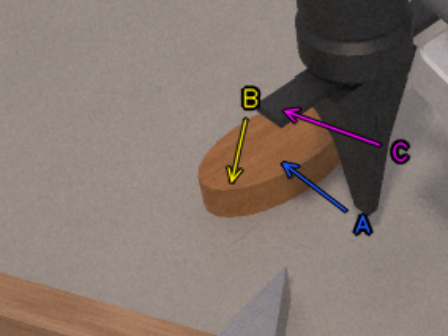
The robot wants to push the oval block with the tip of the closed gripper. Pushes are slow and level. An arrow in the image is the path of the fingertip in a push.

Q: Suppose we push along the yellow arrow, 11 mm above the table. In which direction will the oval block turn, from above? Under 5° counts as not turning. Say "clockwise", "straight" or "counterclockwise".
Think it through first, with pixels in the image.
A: The push goes from (245, 119) to (231, 181).
In the image, it goes mostly down.
The center of mass is at (277, 154).
The push's line passes left of the center of mass.
Pushing down, left of the center of mass, turns it counterclockwise.
Answer: counterclockwise
